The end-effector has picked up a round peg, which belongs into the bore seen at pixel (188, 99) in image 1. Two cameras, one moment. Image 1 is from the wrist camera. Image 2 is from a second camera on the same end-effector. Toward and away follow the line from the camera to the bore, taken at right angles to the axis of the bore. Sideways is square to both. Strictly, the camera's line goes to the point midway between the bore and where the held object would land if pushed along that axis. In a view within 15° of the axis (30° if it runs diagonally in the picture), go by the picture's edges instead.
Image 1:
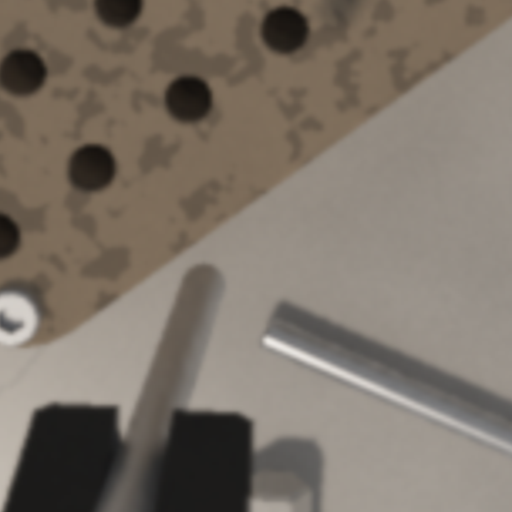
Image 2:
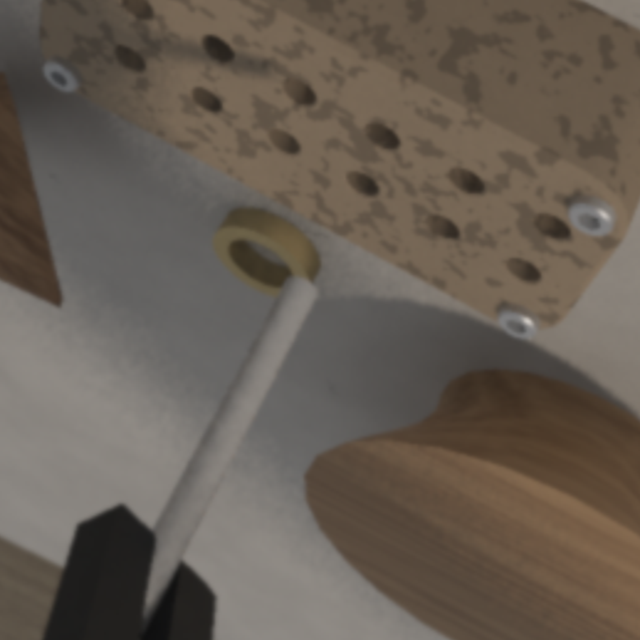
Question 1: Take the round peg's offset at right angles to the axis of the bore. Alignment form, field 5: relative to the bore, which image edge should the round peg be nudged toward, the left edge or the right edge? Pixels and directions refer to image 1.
Left edge
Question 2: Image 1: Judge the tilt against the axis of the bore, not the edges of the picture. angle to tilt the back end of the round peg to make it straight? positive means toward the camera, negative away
+3°
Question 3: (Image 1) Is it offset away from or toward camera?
Away
